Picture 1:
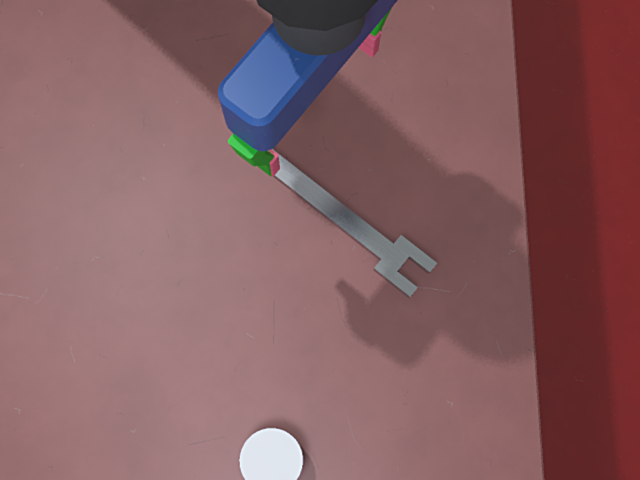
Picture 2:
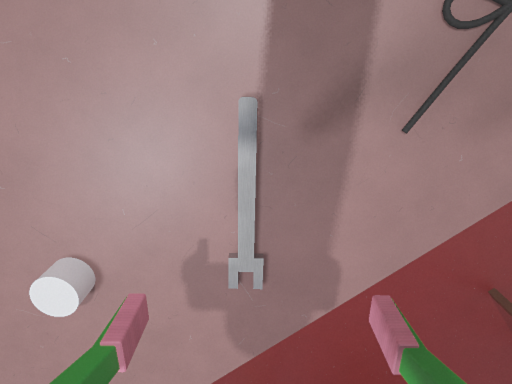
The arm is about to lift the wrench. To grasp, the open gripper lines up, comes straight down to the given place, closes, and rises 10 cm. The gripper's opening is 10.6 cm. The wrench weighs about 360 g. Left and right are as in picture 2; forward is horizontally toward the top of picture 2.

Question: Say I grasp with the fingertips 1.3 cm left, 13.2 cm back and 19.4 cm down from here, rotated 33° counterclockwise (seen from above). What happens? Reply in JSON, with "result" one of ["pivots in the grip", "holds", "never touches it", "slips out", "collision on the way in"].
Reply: {"result": "pivots in the grip"}
